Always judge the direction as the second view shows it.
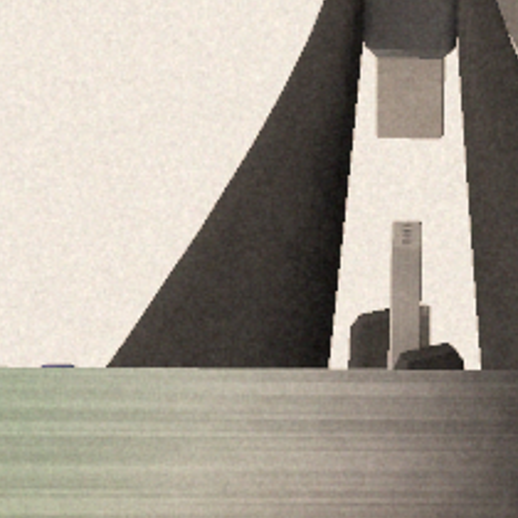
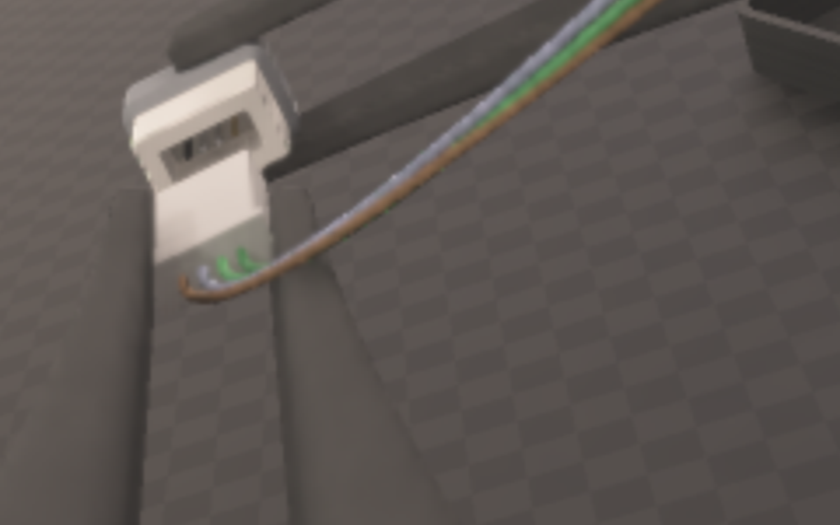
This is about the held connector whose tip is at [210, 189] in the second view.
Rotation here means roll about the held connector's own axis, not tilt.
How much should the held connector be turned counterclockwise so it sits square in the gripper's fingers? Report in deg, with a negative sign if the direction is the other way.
-27
